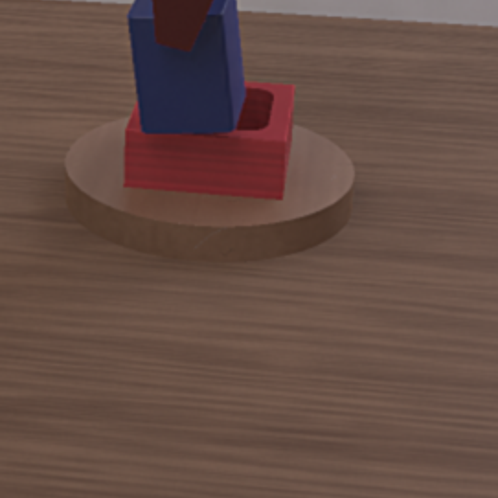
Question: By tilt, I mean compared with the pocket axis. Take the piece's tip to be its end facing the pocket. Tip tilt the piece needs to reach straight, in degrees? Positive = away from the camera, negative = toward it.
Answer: -4°
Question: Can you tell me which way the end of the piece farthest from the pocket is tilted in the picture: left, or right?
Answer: Left
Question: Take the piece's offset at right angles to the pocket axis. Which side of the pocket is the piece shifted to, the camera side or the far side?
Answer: The camera side, 17.6 mm.
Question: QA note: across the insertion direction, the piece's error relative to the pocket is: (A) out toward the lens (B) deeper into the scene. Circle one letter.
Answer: A
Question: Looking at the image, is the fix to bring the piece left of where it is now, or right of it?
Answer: The fix is to bring it right.
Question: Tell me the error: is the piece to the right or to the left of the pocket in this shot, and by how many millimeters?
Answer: To the left, 5.1 millimeters
